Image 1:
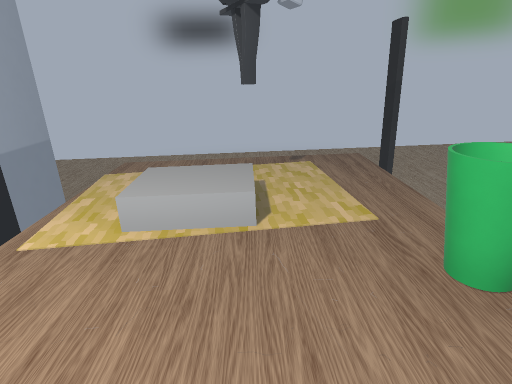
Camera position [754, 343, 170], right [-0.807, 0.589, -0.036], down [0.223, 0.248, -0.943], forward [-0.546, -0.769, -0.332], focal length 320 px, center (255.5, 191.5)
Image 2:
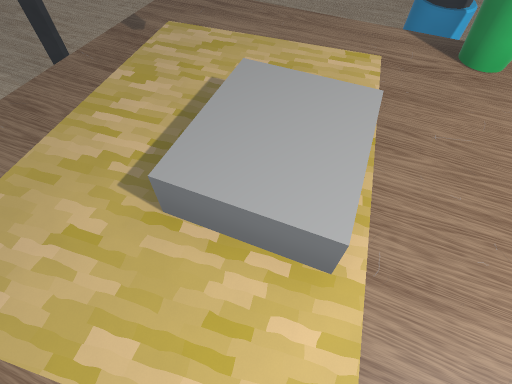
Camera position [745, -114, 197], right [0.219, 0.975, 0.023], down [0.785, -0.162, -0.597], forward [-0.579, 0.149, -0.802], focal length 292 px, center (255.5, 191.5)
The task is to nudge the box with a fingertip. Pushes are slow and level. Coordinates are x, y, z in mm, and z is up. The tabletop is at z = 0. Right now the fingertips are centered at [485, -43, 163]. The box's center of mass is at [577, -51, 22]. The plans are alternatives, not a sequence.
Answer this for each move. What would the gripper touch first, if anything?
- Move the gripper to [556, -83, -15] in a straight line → The box
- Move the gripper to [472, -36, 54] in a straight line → Nothing
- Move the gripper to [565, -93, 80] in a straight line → Nothing
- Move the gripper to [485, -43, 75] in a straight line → Nothing
